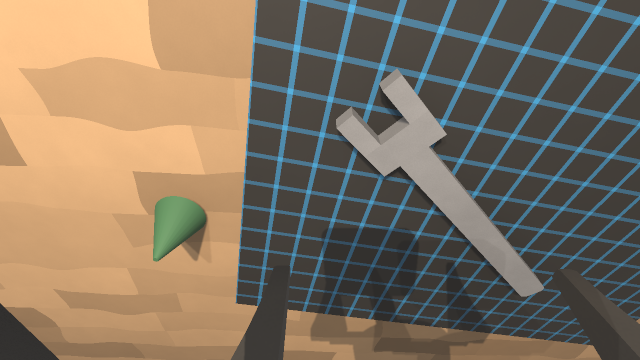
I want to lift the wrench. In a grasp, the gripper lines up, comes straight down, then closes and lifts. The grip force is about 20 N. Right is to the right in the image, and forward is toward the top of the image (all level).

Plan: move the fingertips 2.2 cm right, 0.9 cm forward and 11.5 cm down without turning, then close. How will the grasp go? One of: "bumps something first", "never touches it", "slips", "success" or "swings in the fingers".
swings in the fingers
